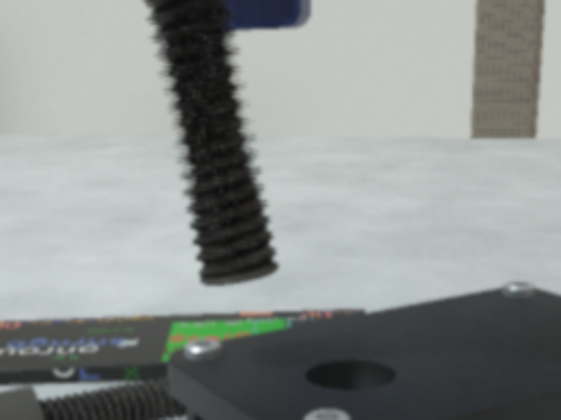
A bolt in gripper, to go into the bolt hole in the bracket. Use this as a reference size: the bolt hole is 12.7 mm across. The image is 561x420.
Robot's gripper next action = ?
Tilt the bolt's top 8° right and 3° to the near side, pivoting on its leading end. Move the bolt 15.2 mm right and 8.9 mm to the near side. Then push it straight in.
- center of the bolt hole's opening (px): (350, 374)
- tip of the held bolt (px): (240, 276)
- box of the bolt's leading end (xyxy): [200, 267, 279, 286]
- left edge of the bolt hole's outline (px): (304, 375)
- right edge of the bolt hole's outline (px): (395, 373)
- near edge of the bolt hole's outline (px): (353, 390)
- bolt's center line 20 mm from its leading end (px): (212, 133)
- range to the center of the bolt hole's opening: 13.8 cm
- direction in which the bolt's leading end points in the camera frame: [0.18, 0.93, 0.31]
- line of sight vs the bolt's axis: 81°
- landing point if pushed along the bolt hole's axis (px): (243, 357)
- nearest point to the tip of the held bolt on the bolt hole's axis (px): (350, 289)
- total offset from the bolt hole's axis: 17.6 mm
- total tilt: 9°
